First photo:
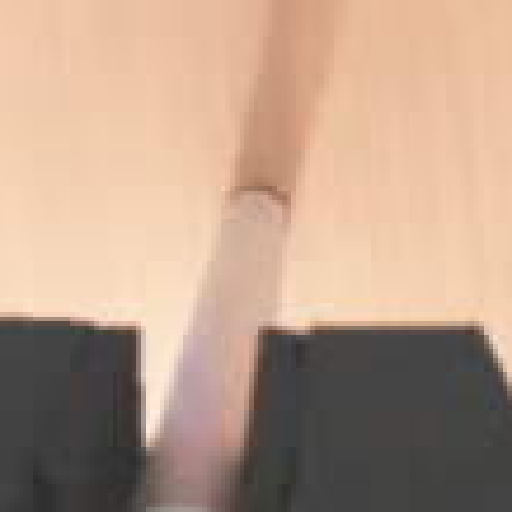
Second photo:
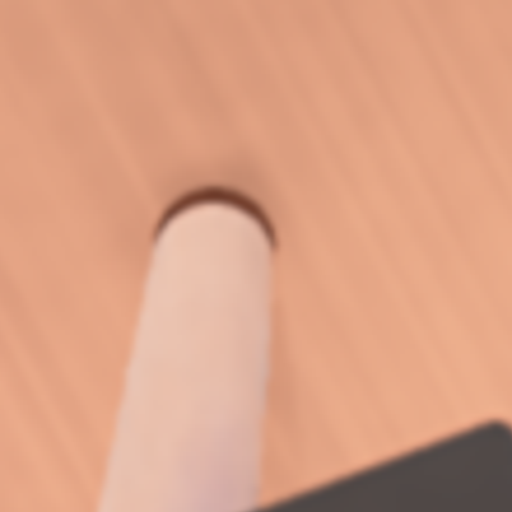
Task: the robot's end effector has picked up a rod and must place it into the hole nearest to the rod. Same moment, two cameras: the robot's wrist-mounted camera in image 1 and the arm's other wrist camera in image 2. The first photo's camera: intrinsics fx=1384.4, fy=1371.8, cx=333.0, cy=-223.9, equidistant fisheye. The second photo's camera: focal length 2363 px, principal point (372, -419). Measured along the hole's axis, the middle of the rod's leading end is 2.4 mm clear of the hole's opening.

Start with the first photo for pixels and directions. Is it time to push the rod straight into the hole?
Yes. It's lined up and straight, so push it straight in.
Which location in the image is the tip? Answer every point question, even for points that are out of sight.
(255, 222)
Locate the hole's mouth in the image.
(257, 216)
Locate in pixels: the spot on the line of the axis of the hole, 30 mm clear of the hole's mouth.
(234, 323)
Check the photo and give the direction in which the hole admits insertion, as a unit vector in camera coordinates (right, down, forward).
[0.00, 0.06, 1.00]
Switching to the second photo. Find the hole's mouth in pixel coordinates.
(214, 247)
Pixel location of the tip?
(213, 264)
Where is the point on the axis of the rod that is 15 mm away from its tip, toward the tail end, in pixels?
(197, 381)
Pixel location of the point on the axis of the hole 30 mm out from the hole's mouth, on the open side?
(178, 506)
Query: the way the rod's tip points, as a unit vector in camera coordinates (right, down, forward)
[-0.02, -0.05, 1.00]
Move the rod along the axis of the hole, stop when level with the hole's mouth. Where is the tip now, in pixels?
(215, 248)
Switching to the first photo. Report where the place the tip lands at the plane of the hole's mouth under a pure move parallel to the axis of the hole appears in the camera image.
(256, 215)
